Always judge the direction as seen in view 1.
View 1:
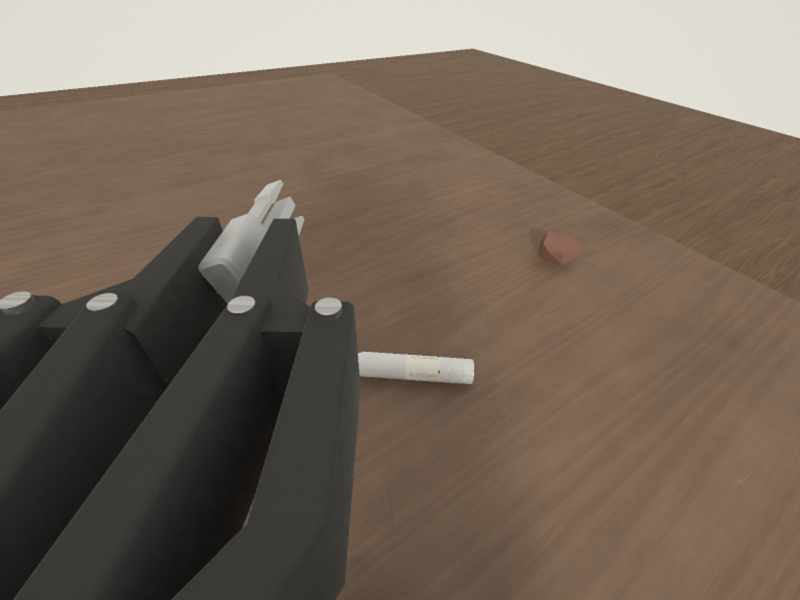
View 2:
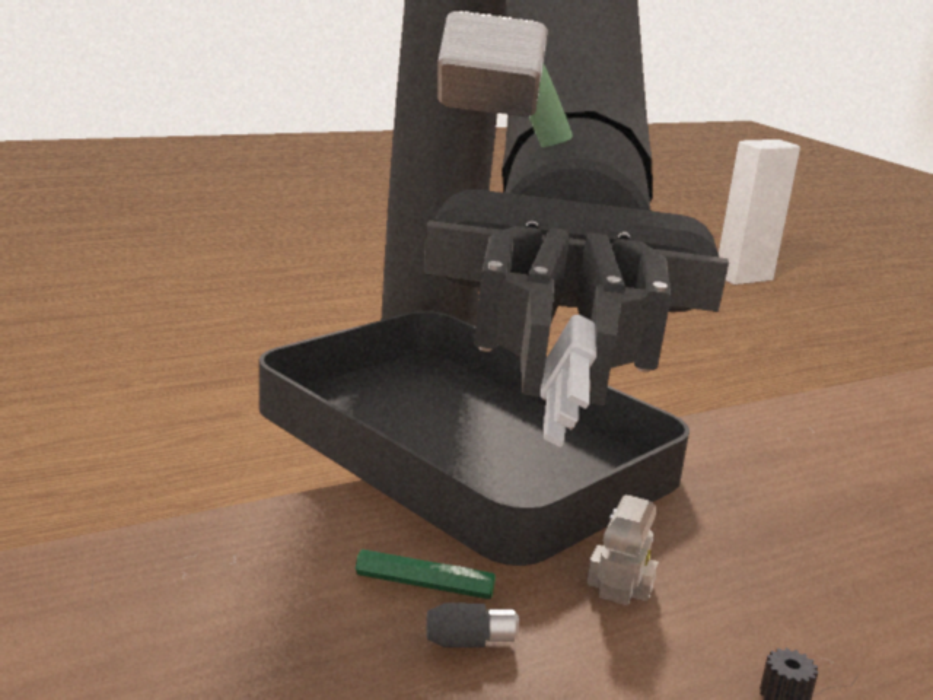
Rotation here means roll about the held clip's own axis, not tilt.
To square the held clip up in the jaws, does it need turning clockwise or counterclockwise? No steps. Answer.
Clockwise
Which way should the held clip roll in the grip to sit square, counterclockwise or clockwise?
Clockwise
